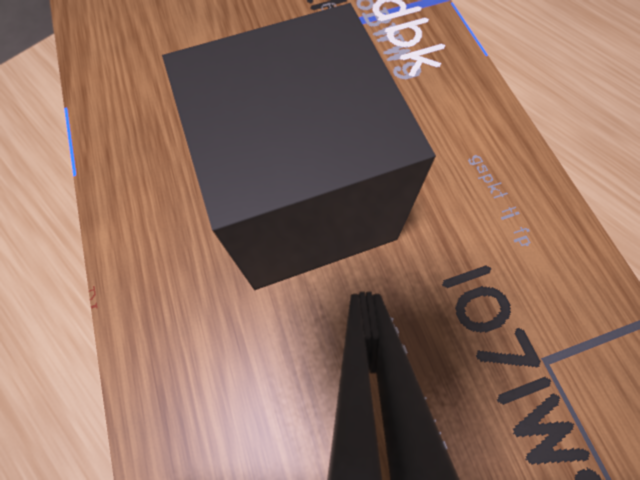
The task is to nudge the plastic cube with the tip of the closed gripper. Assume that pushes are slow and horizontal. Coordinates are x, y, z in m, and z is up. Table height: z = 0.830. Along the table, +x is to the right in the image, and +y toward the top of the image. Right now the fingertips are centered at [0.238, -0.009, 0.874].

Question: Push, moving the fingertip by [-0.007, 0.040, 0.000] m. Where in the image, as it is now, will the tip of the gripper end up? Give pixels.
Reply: [335, 176]

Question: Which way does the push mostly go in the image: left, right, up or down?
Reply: up

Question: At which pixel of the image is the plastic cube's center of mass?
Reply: [297, 161]

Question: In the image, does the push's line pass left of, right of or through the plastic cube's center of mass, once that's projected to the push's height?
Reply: Right of it

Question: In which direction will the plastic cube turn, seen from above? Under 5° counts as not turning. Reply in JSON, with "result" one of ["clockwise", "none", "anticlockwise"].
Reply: {"result": "anticlockwise"}

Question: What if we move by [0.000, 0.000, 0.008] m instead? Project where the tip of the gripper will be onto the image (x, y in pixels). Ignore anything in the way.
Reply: [367, 301]

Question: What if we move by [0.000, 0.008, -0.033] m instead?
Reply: [355, 306]

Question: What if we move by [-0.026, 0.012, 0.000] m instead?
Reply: [267, 266]
